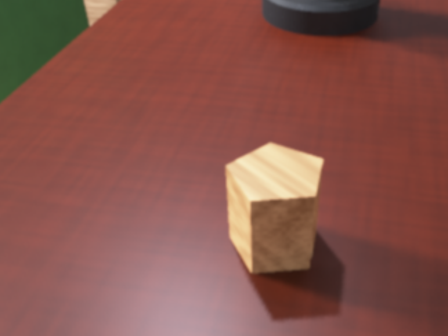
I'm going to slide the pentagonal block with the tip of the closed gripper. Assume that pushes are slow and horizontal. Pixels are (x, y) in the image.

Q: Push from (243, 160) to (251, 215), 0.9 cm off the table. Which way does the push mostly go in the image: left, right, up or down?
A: down

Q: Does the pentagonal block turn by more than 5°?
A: Yes.
